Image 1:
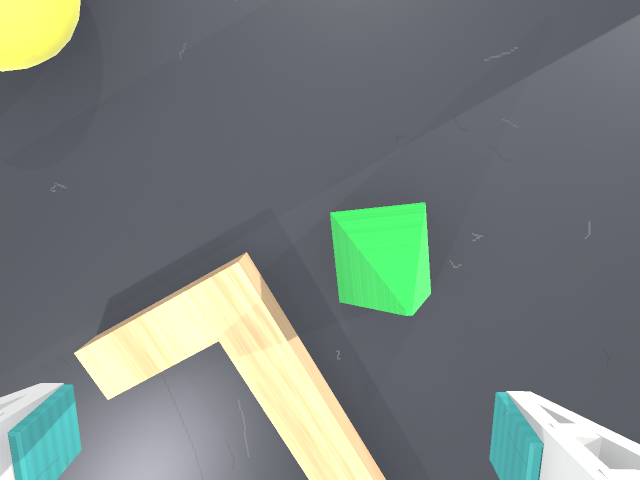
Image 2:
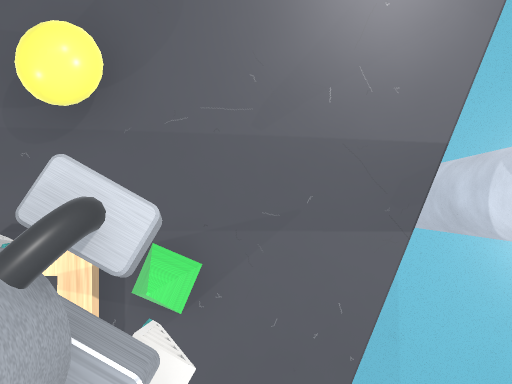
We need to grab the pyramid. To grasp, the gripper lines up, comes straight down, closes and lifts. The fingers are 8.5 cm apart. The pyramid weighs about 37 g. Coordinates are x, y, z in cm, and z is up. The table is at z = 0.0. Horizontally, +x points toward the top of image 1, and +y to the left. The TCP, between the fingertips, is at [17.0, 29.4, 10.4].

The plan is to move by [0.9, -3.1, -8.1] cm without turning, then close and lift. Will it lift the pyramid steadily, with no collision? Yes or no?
Yes

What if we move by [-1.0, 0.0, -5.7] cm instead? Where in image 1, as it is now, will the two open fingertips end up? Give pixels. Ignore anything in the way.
[180, 341] and [426, 344]

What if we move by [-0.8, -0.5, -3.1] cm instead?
[164, 374] and [466, 379]

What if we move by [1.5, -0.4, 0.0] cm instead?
[92, 352] and [521, 358]
